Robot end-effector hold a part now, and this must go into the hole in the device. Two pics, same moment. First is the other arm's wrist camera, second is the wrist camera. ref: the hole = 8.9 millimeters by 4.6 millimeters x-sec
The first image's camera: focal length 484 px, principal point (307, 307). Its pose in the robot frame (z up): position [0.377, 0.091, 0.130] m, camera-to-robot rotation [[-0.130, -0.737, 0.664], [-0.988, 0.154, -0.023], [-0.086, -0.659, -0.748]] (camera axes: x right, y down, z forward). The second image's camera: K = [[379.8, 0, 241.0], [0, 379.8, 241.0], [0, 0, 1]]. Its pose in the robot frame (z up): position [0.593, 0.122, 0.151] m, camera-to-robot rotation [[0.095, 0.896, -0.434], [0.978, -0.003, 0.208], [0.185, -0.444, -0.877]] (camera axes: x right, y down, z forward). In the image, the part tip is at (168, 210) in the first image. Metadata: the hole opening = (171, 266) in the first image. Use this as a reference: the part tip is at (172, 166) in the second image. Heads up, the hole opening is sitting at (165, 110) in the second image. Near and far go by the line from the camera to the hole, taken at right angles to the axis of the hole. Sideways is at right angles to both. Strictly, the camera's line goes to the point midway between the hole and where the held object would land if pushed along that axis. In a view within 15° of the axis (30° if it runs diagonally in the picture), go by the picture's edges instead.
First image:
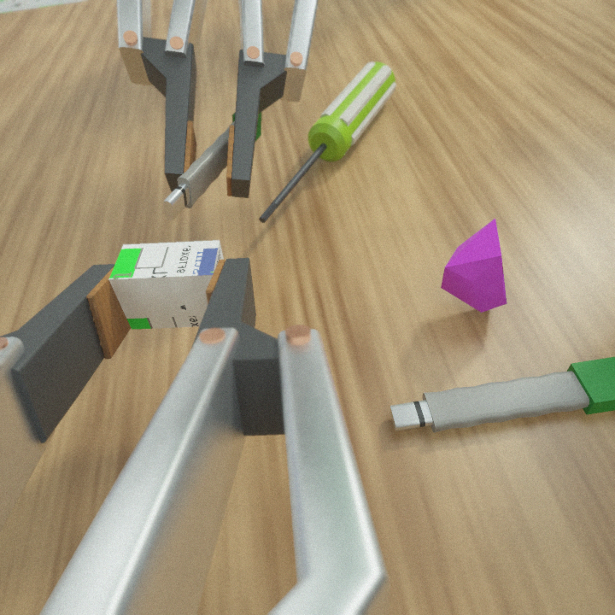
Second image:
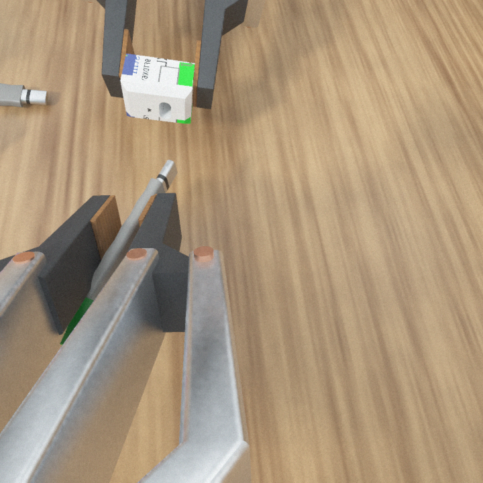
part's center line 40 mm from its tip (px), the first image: (223, 150)
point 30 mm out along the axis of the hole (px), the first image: (188, 206)
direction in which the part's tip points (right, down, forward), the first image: [-0.33, 0.69, -0.65]
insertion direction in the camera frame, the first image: [0.01, 0.71, -0.70]
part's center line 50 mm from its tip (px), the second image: (99, 290)
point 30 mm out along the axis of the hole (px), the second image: (155, 176)
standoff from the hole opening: 26 mm
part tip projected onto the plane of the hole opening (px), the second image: (179, 110)
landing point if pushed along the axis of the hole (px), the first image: (150, 263)
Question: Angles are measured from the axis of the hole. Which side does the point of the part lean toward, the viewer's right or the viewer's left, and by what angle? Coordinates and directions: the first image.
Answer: The viewer's left, 17°
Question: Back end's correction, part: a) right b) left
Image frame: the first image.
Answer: b
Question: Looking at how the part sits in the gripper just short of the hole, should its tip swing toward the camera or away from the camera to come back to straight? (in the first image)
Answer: Its tip should swing 10° toward the camera.
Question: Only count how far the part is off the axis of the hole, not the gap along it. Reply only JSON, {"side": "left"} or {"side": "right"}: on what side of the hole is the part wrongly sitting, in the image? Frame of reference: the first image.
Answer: {"side": "left"}
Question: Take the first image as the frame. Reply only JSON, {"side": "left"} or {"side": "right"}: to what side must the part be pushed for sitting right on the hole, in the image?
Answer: {"side": "right"}
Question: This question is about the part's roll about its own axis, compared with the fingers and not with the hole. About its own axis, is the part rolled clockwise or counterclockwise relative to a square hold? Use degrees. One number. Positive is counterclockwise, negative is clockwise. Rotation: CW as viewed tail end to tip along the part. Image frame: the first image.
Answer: -3
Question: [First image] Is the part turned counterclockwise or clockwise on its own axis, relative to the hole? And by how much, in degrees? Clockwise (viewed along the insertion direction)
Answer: counterclockwise, 9°
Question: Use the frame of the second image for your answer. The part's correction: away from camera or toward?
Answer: Away from the camera.
